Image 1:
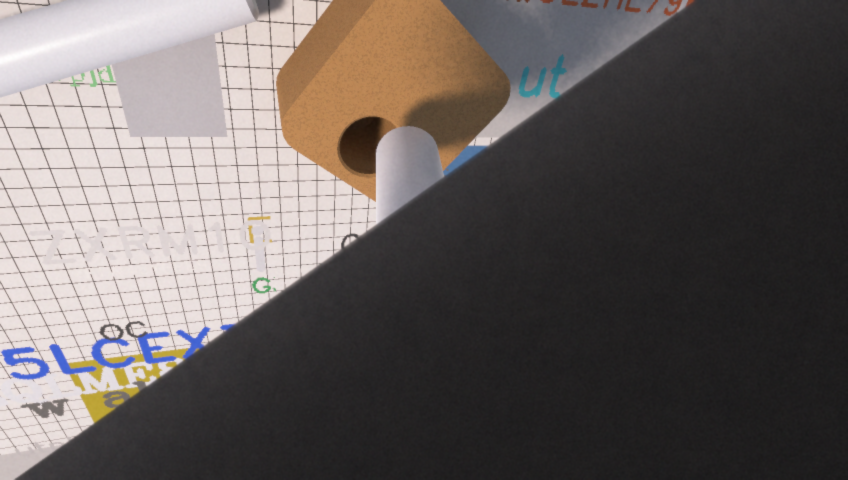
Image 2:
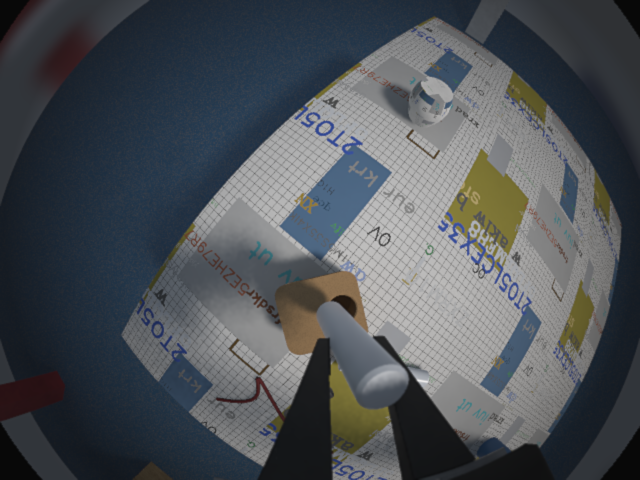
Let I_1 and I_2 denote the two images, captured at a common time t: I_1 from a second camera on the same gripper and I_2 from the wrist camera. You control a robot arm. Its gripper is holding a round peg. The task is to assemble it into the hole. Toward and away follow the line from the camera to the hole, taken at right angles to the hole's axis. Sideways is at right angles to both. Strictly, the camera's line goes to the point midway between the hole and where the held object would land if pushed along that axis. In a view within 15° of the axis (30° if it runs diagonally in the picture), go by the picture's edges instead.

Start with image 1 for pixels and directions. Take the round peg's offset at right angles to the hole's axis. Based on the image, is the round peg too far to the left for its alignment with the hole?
No
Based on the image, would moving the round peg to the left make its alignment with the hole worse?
No
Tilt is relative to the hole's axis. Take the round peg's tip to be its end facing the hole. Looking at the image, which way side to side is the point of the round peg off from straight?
Right
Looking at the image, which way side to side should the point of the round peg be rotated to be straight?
Left
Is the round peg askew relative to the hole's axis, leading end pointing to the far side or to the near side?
far side
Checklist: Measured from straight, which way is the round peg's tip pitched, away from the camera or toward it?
The tip is pitched 5.1° away from the camera.
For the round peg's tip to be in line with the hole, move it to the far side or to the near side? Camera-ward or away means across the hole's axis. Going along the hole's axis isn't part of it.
far side
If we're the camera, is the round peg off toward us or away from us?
toward us
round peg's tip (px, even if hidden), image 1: (407, 153)
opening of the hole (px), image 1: (371, 147)
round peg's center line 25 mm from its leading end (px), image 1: (410, 185)
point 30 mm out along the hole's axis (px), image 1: (386, 182)
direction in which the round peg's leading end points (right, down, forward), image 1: [-0.08, -0.62, 0.78]
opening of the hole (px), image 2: (342, 309)
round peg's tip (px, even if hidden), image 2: (329, 314)
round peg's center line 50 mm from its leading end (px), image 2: (344, 335)
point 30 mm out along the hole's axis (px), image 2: (345, 314)
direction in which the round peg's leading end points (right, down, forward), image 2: [-0.16, 0.05, 0.99]
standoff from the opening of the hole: 23 mm
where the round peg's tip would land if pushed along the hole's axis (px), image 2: (329, 310)
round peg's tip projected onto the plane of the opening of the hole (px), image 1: (393, 128)
